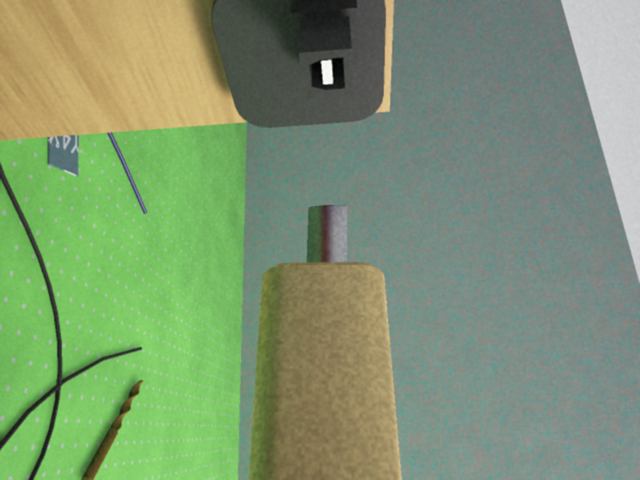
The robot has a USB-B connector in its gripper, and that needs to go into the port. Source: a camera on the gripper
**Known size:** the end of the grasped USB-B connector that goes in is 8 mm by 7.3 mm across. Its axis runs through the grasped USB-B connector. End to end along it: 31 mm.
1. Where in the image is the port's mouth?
(327, 74)

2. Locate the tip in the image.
(327, 212)

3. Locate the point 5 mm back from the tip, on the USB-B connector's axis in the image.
(327, 236)

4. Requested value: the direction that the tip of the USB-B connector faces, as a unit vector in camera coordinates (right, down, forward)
[0.02, -0.95, 0.31]

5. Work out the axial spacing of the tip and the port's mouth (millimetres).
39.5 mm

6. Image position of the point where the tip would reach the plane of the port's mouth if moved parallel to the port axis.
(324, 83)

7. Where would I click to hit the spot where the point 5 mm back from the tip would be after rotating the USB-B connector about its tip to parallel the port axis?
(328, 233)

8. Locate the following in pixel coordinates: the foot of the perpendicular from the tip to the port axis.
(331, 204)

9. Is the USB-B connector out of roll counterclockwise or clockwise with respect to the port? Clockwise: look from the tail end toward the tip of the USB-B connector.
clockwise

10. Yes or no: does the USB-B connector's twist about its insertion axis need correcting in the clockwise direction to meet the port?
No

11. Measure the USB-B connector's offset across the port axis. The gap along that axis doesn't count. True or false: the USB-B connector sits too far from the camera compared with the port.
True

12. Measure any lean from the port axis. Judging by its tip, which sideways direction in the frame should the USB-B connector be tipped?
Left

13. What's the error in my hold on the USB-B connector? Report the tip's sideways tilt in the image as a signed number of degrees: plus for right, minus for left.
2.6°

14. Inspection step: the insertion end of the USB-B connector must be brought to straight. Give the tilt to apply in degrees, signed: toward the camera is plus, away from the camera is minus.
-16.8°
